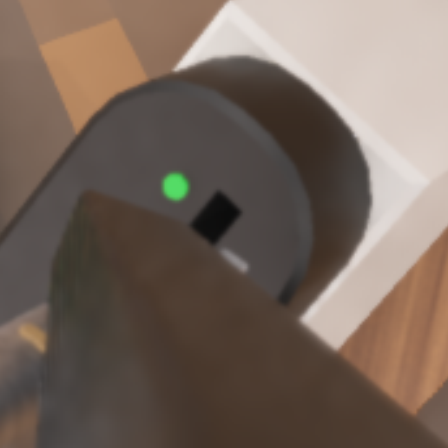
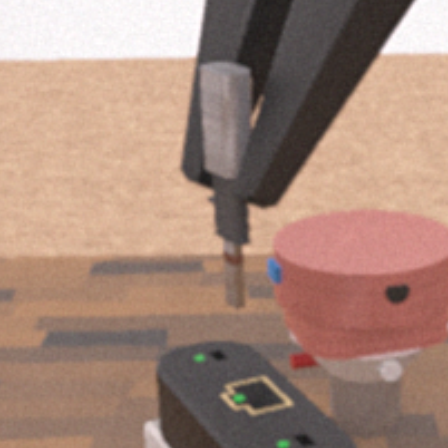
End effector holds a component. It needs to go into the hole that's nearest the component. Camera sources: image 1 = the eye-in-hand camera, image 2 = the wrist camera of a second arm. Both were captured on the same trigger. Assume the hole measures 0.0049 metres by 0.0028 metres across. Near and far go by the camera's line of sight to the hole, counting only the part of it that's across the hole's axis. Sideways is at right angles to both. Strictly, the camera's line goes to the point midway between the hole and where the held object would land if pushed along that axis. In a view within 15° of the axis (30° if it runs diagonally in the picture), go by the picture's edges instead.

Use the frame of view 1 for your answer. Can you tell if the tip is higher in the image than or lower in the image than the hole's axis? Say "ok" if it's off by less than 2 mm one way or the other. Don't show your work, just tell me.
Lower
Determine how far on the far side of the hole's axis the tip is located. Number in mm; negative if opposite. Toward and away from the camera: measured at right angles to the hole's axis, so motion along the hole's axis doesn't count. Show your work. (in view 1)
View 1: tip at (224, 278), hole at (213, 221)
View 2: tip at (235, 305), hole at (218, 355)
Let g be the gap along the axis, d the offset away from view 1's camera, and s the offset downward in view 1
s ≈ 4.3 mm
In view 1 it looks 1.3 mm out along the axis: 0.43 g + 0.9 d - 0.03 s = 1.3
In view 2 it looks 10.2 mm out along the axis: 0.91 g - 0.42 d + 0.02 s = 10.2
Solving: g = 9.7 mm, d = -3.0 mm
Final answer: -3.0
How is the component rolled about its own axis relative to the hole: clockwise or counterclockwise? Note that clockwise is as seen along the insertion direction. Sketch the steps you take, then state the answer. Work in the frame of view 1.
Across its tip, its midline runs from (213, 270) to (236, 286)
Matched to the hole, that would run from (214, 268) to (235, 288)
So it's rolled about 9° counterclockwise
Final answer: Counterclockwise
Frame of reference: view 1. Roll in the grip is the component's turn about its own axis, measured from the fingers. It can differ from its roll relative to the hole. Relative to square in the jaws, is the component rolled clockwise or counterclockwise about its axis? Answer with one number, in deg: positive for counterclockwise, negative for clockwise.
-6
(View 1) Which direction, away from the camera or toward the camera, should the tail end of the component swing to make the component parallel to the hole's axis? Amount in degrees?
0 deg
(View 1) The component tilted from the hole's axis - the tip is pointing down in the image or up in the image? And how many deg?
0 deg
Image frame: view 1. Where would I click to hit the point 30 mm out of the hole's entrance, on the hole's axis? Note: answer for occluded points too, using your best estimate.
(52, 307)
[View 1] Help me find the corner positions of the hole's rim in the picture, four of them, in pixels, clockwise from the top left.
(218, 188), (243, 212), (208, 253), (184, 230)
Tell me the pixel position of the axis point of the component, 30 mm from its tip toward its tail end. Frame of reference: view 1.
(53, 381)
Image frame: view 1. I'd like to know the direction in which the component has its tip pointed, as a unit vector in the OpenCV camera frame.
[0.52, -0.09, 0.85]
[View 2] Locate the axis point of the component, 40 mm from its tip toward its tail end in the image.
(227, 116)
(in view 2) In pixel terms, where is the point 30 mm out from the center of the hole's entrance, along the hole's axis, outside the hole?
(211, 218)
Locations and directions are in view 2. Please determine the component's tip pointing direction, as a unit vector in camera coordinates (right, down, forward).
[0.02, 0.91, 0.41]
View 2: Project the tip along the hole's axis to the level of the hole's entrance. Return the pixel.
(237, 347)
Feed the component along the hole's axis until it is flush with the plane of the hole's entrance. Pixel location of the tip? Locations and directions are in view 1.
(269, 251)
